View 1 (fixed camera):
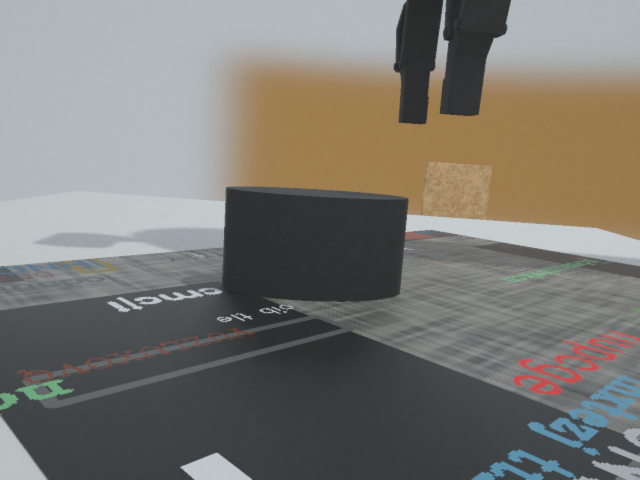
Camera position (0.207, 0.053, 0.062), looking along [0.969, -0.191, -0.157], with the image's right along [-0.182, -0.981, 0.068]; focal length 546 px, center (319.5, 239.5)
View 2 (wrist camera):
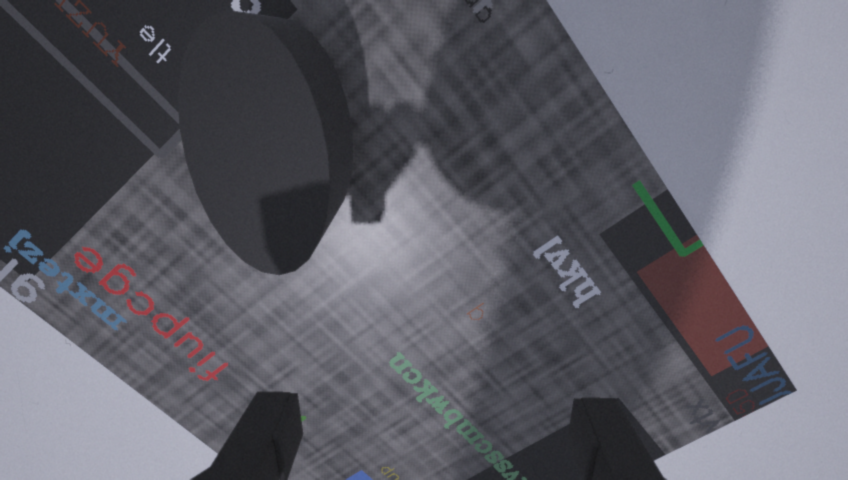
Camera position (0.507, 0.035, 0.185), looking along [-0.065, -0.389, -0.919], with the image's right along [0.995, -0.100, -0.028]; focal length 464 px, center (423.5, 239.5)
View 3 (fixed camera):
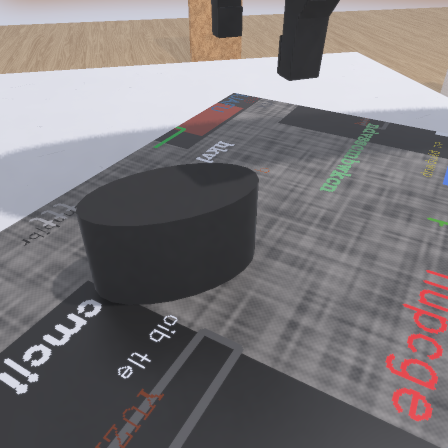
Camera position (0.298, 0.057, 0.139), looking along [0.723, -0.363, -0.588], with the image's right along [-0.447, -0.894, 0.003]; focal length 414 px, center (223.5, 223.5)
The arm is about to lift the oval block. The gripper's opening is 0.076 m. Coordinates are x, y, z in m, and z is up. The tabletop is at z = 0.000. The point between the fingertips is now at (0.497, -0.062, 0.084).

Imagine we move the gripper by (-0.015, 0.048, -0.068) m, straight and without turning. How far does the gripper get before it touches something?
About 0.051 m
